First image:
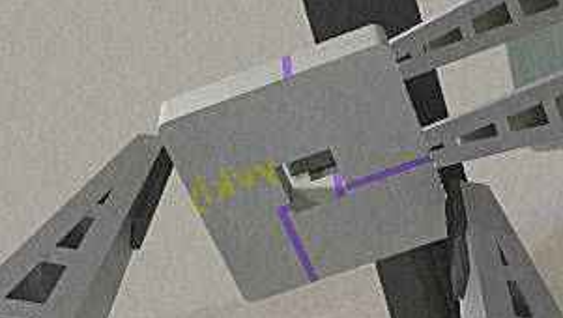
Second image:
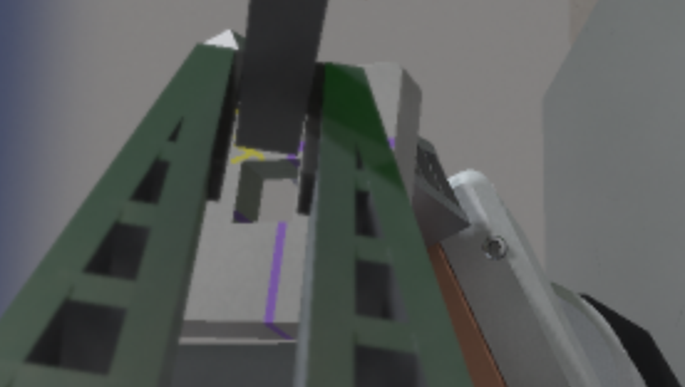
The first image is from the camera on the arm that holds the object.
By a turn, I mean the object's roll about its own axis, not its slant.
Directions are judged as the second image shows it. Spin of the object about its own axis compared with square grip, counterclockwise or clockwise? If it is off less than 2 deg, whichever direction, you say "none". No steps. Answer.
Clockwise

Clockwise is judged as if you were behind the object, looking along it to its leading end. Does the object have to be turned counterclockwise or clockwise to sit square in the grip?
Clockwise

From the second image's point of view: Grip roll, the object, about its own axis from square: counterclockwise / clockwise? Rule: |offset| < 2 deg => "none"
Clockwise

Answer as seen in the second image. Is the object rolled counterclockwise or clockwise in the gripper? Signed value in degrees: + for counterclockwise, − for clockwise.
-28
